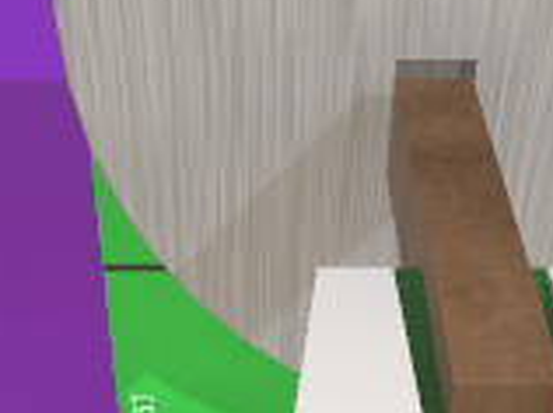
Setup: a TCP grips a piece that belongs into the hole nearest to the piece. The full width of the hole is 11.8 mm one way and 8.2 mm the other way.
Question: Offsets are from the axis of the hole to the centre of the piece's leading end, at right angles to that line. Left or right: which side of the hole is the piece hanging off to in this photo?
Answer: left

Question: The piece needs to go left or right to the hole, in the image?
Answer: Right

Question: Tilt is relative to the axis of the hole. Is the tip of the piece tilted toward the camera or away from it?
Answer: away
